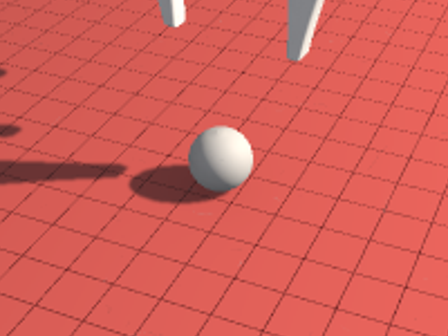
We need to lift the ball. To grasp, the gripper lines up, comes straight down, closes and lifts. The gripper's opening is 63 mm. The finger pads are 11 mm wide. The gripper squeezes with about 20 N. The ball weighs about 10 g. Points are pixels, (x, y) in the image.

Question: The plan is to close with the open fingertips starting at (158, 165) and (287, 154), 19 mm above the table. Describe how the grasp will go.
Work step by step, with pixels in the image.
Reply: Way in: clear.
The fingers overlap it by 13 mm from their tips.
Width at the pads: 30 mm
Once gripped, the pads press on it about 15° from head-on.
Weight: about 10 g
Center of mass: (220, 158), 5 mm horizontally from the middle of where it's gripped
The pads can hold that.
Answer: It's held firmly, and lifts cleanly.
